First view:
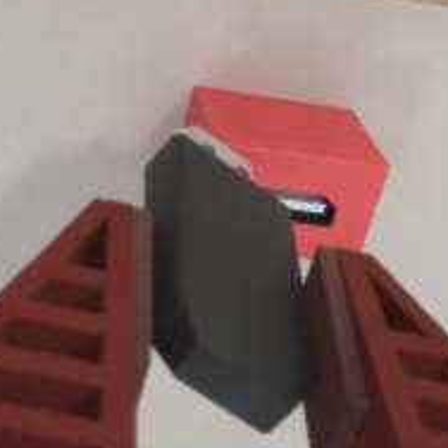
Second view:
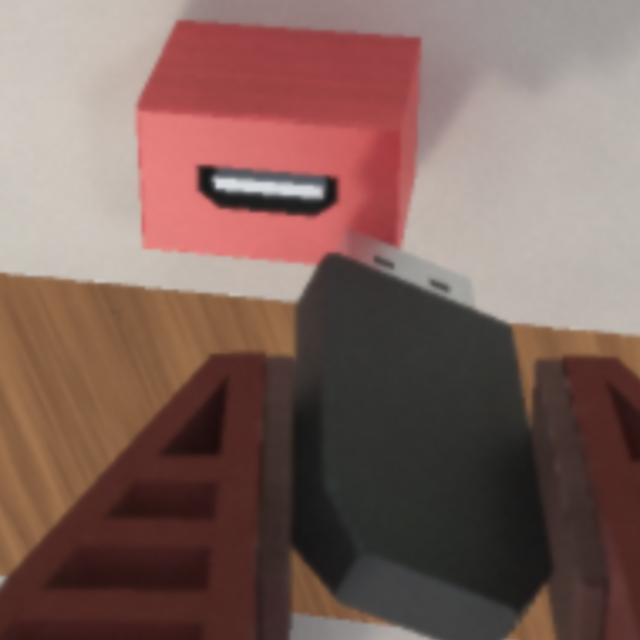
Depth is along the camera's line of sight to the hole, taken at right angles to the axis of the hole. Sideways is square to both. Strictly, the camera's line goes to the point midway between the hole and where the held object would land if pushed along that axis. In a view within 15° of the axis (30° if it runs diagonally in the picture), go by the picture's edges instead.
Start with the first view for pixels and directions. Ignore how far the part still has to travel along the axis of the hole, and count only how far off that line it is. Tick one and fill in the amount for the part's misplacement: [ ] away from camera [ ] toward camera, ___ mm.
Toward camera, 14.2 mm

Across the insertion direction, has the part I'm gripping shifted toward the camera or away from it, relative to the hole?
It has shifted toward the camera.

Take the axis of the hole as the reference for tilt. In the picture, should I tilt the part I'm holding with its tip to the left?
Yes

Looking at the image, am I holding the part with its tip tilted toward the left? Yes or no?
No

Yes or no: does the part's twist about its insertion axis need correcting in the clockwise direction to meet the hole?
No

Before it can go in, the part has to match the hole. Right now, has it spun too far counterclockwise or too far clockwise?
clockwise

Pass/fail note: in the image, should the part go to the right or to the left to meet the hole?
To the right
